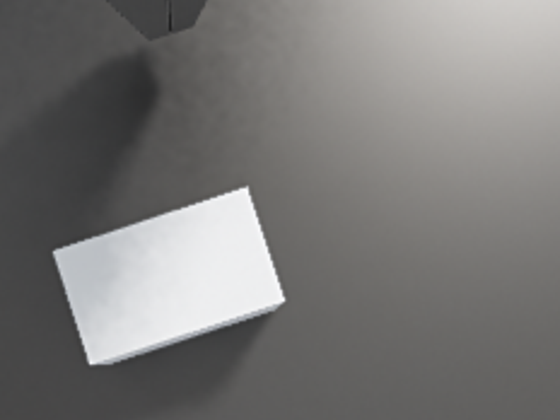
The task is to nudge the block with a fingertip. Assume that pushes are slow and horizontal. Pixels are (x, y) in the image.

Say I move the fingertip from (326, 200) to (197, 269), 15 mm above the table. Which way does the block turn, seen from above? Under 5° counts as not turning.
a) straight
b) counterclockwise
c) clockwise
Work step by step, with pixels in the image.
In the image, it goes mostly left.
The center of mass is at (172, 282).
The push's line passes through the center of mass.
Pushing left, through the center of mass, slides it with almost no turn.
Answer: a
